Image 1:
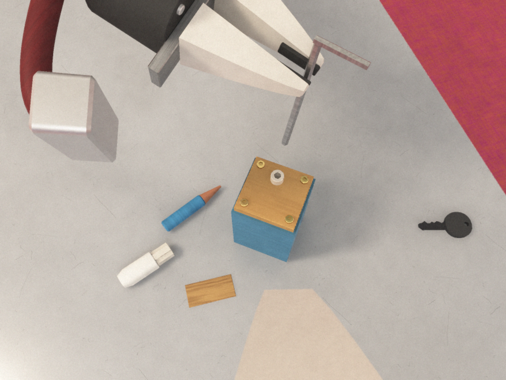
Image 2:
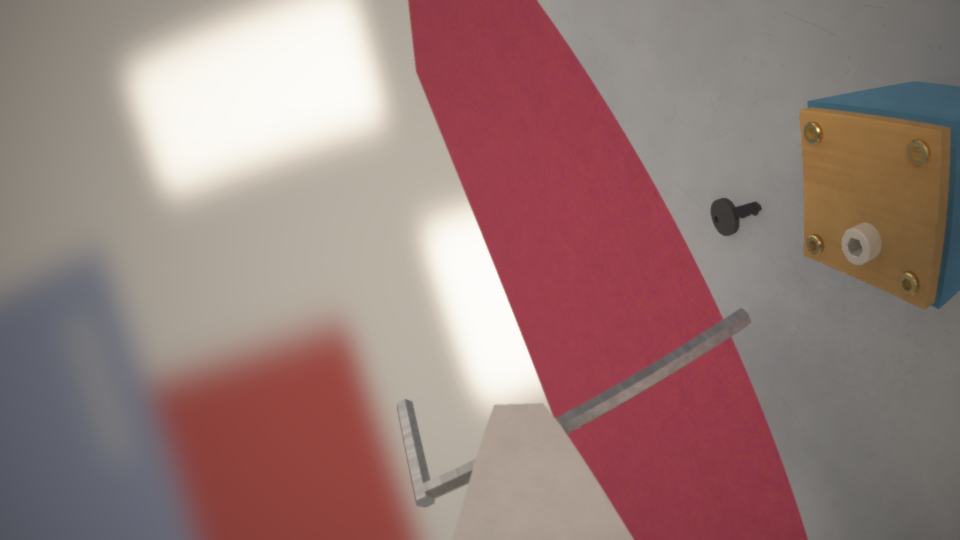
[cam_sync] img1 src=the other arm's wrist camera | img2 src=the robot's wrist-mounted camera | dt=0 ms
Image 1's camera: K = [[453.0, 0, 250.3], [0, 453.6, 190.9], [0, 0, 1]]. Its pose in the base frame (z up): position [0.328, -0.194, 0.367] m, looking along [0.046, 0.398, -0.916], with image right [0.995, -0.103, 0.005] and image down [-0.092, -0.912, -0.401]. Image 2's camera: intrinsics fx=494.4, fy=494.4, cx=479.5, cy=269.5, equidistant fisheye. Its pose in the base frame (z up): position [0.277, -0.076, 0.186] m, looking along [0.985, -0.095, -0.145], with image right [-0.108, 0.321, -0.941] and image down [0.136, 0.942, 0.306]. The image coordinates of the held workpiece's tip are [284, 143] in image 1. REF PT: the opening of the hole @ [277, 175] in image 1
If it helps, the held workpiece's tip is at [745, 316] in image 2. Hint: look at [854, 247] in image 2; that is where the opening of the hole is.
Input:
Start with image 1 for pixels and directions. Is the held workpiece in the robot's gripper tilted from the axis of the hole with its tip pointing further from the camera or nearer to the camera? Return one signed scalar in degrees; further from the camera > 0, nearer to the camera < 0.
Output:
-11.6
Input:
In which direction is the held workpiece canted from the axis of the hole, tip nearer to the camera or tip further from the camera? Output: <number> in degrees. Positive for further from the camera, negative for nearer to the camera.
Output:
-11.6
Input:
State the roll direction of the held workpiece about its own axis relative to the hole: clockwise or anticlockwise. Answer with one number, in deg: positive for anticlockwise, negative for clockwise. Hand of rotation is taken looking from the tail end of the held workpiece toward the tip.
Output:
-10.5
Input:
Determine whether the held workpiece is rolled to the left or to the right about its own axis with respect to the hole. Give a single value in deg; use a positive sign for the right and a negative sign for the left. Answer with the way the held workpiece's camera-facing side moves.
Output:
-10.5
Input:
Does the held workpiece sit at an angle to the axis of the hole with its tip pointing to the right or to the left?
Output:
Left
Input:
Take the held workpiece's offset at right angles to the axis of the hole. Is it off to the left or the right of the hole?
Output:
right
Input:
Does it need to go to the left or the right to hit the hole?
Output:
left
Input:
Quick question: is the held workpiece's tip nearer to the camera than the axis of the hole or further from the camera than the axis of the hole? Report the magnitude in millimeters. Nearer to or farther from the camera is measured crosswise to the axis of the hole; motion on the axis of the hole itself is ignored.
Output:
Further, 3.6 mm
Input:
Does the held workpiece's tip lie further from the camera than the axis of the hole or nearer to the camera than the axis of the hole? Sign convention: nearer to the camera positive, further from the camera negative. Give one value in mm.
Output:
-3.6
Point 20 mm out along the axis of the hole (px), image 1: [279, 162]
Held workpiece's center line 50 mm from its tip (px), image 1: [304, 82]
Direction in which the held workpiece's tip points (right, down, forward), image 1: [-0.15, 0.55, 0.82]
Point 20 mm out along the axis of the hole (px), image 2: [806, 272]
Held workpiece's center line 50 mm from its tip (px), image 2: [539, 438]
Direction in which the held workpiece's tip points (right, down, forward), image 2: [0.88, -0.47, -0.01]
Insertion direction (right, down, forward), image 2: [0.94, -0.31, 0.14]
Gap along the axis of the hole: 39.1 mm
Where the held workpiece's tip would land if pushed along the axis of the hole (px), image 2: [851, 260]
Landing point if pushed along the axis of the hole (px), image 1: [280, 171]
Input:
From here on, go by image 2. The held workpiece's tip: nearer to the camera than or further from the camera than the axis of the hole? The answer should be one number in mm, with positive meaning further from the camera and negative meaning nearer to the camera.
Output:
3.0
